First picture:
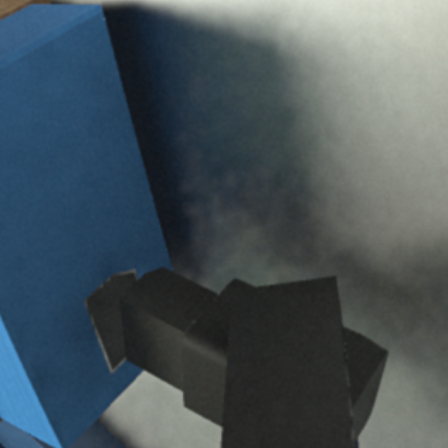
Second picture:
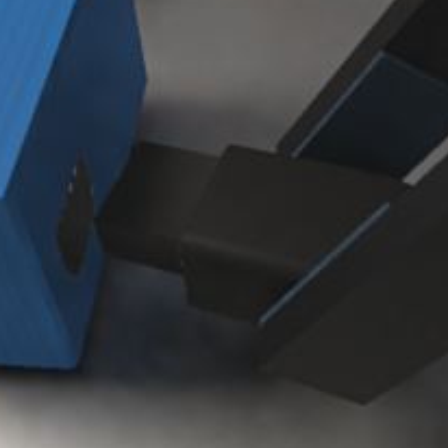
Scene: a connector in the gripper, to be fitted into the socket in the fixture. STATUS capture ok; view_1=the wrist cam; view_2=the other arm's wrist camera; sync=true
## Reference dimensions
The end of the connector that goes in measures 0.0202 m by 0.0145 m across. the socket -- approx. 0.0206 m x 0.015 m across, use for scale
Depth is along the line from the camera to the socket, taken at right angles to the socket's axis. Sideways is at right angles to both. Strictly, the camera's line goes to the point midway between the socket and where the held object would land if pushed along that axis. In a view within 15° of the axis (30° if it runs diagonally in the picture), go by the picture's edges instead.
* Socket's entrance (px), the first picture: (121,316)
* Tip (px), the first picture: (142,309)
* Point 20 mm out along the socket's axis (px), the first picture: (192,340)
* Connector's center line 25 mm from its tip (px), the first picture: (243,360)
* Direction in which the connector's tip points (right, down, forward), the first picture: [-0.83, -0.30, 0.48]
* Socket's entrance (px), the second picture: (77,221)
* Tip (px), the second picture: (123,205)
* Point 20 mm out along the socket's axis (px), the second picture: (185,225)
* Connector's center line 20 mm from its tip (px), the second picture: (225,229)
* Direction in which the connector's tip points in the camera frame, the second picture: [-0.92, -0.24, 0.32]
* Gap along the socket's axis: 8 mm
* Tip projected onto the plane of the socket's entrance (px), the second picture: (83,204)
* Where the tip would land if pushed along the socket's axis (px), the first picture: (116,300)

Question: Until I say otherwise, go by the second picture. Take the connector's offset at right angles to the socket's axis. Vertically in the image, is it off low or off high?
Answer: High

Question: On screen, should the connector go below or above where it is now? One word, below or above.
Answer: below

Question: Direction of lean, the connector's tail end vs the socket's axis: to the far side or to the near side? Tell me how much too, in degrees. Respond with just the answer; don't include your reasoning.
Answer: 9.4 degrees to the near side

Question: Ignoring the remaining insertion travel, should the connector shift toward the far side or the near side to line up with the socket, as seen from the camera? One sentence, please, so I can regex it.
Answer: It should shift toward the near side.

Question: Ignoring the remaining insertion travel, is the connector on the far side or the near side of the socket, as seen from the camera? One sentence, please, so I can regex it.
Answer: It is on the far side.

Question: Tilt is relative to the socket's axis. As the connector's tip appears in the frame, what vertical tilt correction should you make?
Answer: Tip tilted down

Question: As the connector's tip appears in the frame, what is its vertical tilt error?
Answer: Tip tilted up
